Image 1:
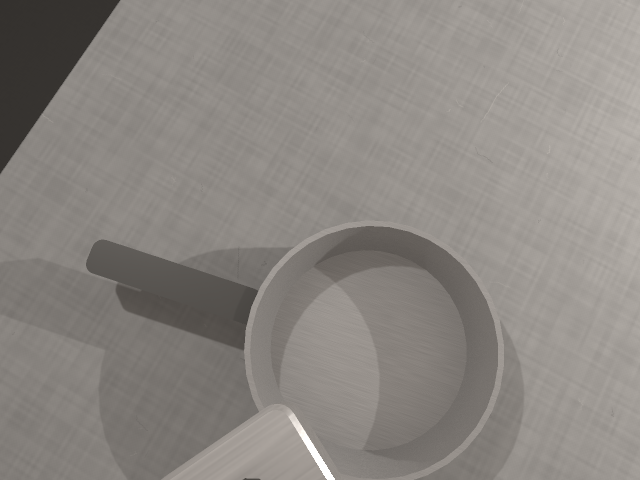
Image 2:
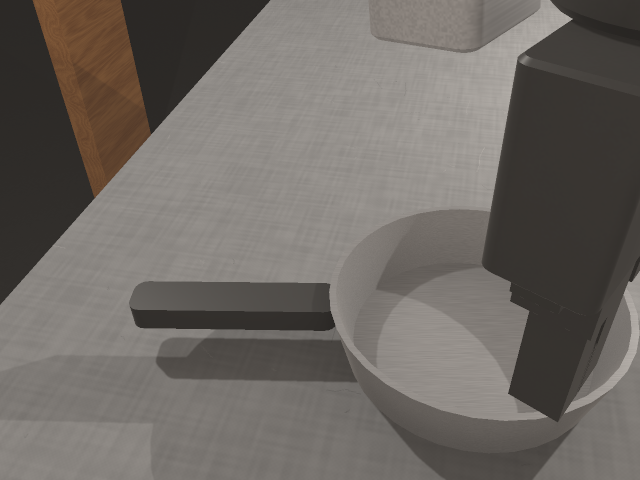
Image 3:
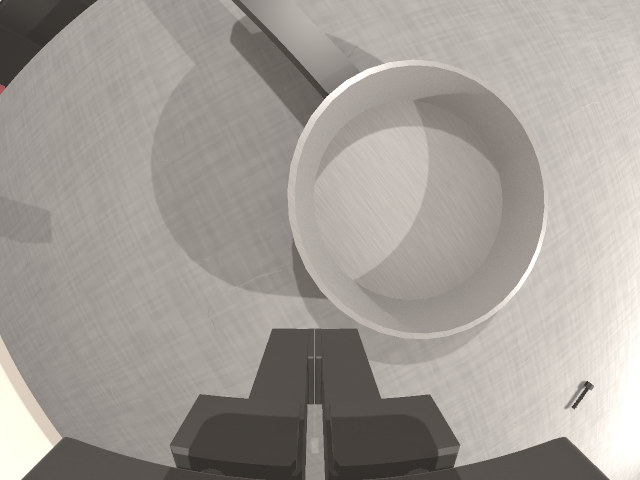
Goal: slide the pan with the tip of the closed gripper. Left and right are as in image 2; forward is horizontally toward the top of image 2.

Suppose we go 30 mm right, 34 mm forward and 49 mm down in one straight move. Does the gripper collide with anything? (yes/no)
yes
